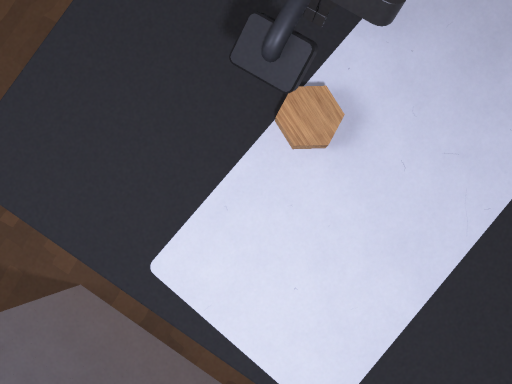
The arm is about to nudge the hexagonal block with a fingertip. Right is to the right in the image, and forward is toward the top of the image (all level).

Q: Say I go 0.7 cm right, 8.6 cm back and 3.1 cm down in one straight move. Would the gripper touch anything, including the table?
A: Yes.
